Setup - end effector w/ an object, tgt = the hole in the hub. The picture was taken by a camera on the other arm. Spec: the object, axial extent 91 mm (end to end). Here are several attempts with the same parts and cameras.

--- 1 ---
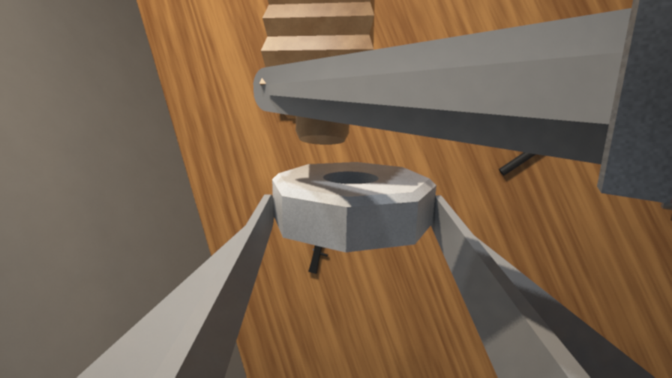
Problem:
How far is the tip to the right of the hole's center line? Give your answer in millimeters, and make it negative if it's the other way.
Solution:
-10
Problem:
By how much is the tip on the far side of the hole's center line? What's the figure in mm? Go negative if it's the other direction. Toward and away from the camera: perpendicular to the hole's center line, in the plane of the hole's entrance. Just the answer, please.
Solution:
0
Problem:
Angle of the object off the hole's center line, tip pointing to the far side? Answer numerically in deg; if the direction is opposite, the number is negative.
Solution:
-19.3
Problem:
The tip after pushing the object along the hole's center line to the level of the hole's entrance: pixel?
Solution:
(322, 177)

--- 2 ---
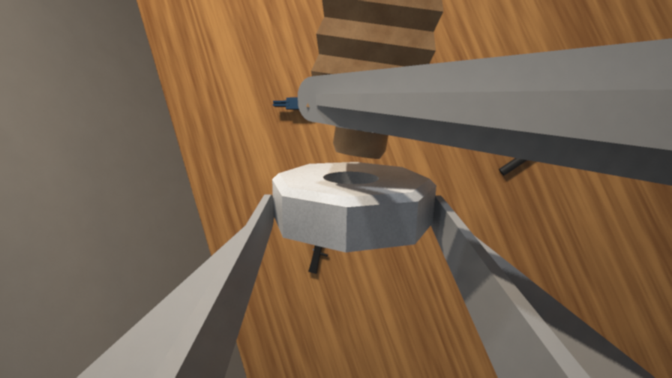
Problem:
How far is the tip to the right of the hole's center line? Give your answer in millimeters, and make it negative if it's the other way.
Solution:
+2
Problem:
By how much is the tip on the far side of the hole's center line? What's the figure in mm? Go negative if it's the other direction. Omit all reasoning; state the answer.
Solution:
0
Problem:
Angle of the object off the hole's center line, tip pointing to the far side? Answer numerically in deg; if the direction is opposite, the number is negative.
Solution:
-5.2
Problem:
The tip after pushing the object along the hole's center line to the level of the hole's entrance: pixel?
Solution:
(357, 177)

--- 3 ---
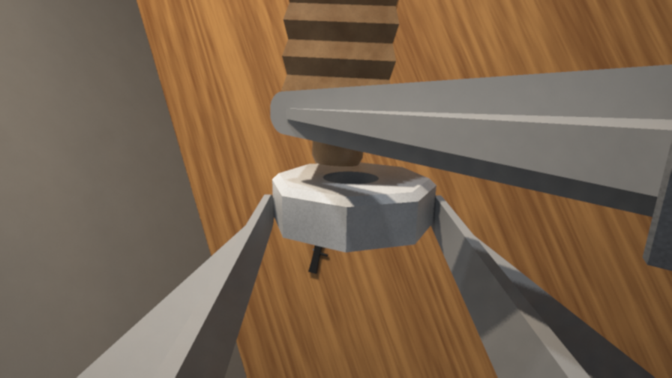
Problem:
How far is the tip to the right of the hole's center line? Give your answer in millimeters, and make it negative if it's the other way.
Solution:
-5
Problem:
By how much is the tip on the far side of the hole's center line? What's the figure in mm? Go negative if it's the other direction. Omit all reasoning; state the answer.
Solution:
+4
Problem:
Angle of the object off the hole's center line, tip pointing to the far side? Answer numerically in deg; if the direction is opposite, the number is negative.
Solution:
-4.3
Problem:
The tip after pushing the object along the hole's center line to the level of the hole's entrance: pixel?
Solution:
(336, 174)

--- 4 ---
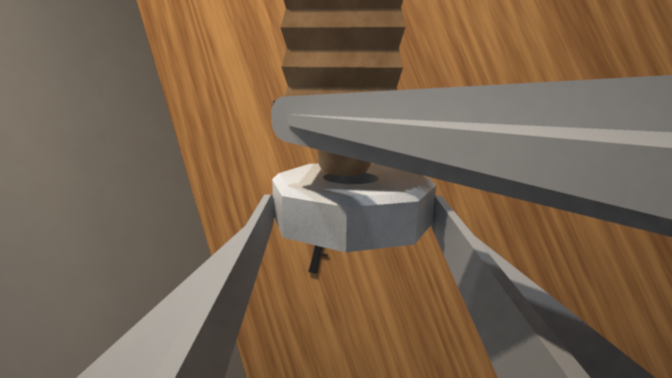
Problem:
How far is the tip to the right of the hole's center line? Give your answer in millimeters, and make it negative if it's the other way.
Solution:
-2
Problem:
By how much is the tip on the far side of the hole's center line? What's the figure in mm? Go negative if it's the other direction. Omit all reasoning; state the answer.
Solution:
-1
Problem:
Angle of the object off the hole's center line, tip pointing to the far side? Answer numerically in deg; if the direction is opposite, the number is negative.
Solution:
0.0
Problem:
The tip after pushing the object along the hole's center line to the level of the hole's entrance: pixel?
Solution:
(344, 177)

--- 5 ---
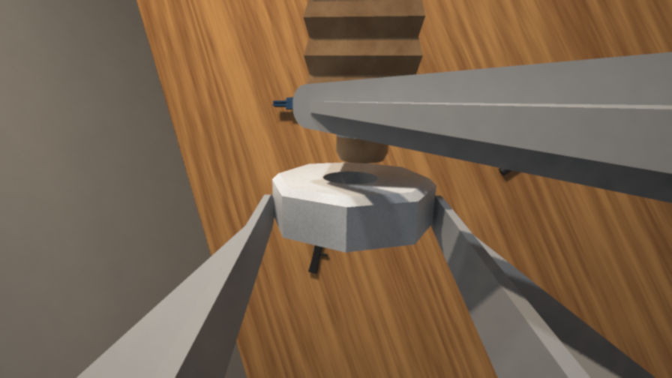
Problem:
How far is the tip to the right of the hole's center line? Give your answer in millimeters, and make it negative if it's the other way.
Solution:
+4
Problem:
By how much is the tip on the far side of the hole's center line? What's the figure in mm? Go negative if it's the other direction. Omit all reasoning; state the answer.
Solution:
+3
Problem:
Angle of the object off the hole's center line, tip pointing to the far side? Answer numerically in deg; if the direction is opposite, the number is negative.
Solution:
0.0
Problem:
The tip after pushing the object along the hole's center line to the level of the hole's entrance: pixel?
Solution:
(361, 175)
